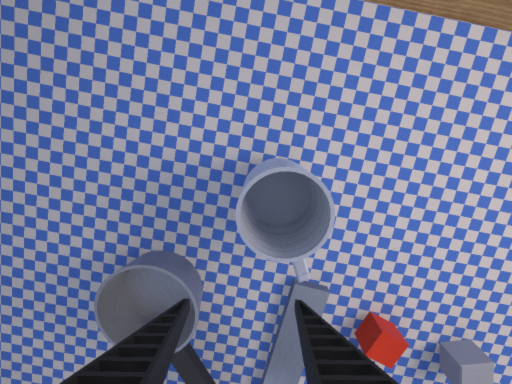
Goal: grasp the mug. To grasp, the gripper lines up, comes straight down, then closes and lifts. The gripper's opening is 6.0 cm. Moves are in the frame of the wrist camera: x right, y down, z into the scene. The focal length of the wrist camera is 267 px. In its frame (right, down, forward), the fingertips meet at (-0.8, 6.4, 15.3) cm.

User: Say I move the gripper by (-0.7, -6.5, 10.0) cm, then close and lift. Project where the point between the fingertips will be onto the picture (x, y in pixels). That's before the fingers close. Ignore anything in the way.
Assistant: (240, 191)

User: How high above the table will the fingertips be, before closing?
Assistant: 5.0 cm

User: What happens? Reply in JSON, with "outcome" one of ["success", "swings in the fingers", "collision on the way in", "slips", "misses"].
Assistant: {"outcome": "success"}
